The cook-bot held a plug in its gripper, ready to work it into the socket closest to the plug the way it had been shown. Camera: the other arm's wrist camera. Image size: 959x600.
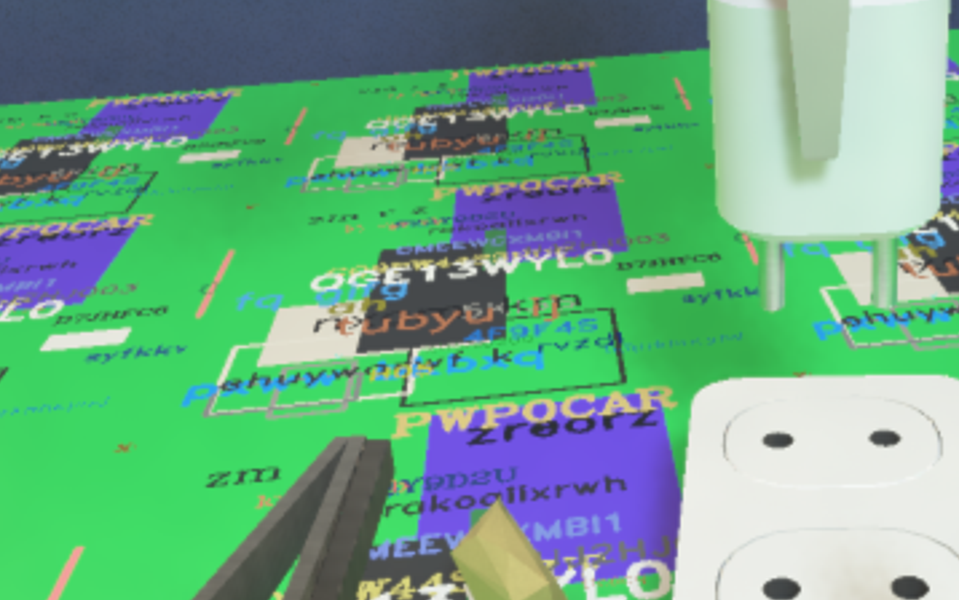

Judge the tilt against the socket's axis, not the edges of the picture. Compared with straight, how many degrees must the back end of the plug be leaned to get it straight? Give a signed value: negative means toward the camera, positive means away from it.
+6°
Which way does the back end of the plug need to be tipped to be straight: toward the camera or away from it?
The back end needs to be tipped away from the camera.
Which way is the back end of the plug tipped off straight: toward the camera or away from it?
The back end is tipped toward the camera.
